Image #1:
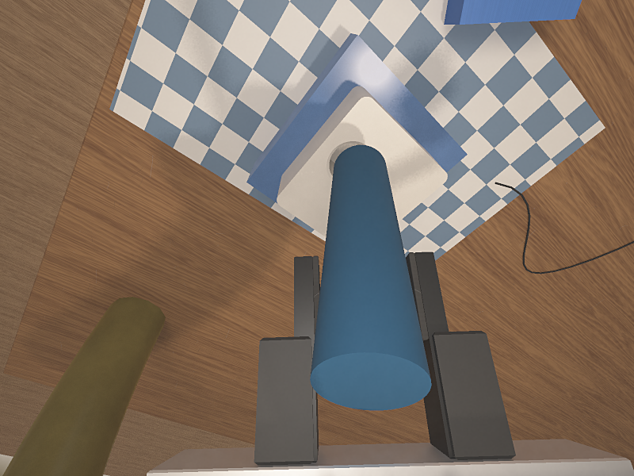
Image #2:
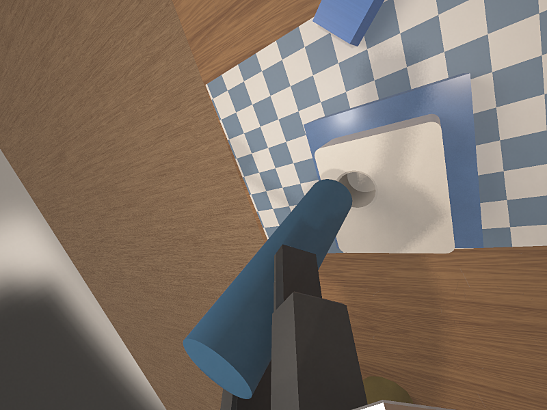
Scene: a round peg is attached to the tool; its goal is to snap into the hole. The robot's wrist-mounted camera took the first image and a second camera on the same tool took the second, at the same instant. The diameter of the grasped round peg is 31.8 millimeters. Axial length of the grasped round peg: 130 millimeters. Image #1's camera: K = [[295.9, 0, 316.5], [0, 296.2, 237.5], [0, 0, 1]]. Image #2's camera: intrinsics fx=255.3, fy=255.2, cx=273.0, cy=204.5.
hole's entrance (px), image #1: (351, 165)
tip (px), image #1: (359, 170)
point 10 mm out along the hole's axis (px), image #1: (352, 171)
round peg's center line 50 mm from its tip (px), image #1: (361, 216)
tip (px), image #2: (330, 198)
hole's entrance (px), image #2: (354, 191)
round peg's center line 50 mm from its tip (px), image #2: (302, 239)
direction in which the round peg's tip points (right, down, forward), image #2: [0.49, -0.50, 0.71]
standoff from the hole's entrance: 37 mm
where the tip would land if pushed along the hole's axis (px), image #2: (343, 181)
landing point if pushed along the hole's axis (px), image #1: (353, 149)
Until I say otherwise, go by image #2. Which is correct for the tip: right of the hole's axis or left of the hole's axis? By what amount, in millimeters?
left, 10 mm
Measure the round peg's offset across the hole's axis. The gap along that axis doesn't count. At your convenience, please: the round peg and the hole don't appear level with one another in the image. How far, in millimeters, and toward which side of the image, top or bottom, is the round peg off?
Toward the top, 6 mm
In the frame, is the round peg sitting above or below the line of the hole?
Above
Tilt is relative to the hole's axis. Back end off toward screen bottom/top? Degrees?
Toward screen bottom, 7°
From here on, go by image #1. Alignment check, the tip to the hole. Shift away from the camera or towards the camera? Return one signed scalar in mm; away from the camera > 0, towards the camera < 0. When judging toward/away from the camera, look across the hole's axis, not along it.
+11
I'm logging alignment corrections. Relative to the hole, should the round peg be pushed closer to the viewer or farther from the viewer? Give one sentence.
It should be pushed farther from the viewer.
